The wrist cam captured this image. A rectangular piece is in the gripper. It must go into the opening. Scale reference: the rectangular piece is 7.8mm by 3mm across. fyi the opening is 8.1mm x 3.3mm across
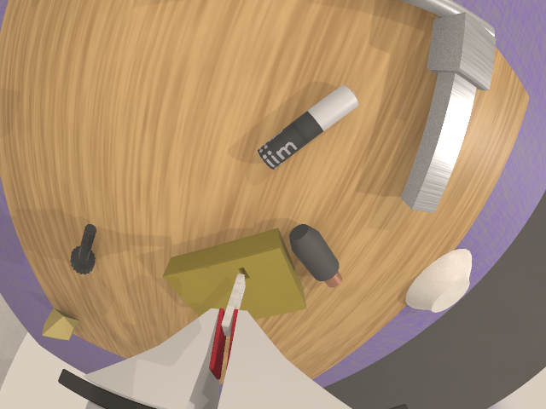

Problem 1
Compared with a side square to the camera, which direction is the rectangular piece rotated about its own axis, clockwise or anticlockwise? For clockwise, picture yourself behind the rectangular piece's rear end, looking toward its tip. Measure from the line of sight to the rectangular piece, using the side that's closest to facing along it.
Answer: Anticlockwise
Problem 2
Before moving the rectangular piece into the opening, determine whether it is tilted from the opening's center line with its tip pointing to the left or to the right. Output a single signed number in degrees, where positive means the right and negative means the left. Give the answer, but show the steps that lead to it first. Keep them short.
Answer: Tip at x=241, y=279
20 mm back along its center line: x=231, y=315
If it were straight, that would be at x=238, y=317
The difference has a component of 7.3 px to the left
At about 2.63 px/mm, that's 7.3 / 2.63 = 2.8 mm
Its rear end leans asin(2.8 / 20) = 8° that way, so its tip points to the right
Answer: +8
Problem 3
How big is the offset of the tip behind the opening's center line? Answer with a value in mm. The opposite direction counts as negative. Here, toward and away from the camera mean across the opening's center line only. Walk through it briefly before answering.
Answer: Tip at x=241, y=279, opening at x=243, y=273
Gap along the axis ≈ 10.9 mm
Pushed straight in, it lands at x=243, y=262
Its miss has a component of 11.1 px toward the viewer
Scale that way ≈ 1.4 px/mm
Offset = 11.1 / 1.4 = 7.9 mm
Answer: -7.9
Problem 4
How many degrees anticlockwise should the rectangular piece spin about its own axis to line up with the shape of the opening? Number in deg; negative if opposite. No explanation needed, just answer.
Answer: +20
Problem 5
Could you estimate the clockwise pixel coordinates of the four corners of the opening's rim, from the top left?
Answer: x=237, y=269, x=243, y=267, x=249, y=278, x=243, y=279
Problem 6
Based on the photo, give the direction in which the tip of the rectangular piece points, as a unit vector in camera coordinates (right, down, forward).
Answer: [0.11, -0.45, 0.89]
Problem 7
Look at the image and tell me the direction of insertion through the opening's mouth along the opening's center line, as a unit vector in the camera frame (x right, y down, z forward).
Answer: [-0.03, -0.49, 0.87]
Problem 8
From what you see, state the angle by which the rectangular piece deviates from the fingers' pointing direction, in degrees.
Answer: 7
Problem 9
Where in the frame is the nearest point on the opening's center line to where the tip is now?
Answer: x=241, y=290
